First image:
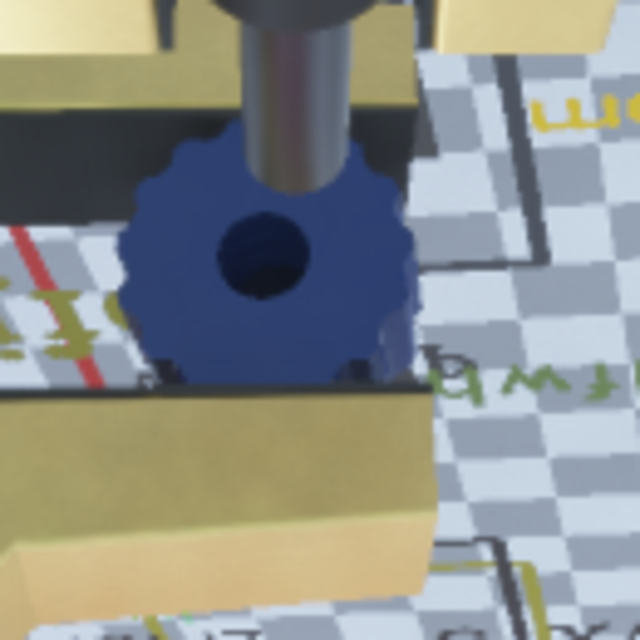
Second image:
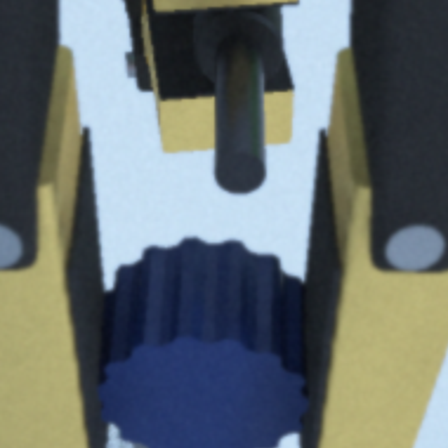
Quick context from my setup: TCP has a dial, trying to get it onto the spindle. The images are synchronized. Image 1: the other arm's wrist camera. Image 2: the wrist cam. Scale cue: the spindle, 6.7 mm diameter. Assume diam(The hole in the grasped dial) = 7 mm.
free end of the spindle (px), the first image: [295, 146]
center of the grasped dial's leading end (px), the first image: [263, 255]
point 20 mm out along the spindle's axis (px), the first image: [295, 268]
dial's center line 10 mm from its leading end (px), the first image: [276, 302]
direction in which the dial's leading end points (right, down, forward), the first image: [-0.09, -0.49, -0.87]
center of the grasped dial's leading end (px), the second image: [207, 308]
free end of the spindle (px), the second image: [240, 173]
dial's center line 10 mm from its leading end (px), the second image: [203, 381]
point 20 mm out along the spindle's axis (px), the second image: [241, 283]
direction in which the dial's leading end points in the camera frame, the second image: [0.04, -0.85, 0.53]
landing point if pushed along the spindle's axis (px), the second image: [209, 158]
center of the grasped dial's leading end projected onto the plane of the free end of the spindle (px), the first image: [258, 93]

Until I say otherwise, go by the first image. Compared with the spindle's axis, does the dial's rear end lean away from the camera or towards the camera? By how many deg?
away, 2 degrees

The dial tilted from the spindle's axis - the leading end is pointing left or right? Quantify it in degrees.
left, 5 degrees

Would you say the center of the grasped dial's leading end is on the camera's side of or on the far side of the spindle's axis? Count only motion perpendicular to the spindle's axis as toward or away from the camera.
far side

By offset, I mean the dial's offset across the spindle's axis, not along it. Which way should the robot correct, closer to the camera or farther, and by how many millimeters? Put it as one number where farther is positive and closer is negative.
-4 mm

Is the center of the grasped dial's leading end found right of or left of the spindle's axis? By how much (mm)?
left, 2 mm

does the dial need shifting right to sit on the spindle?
yes

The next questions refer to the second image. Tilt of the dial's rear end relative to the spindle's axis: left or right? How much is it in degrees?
left, 2 degrees
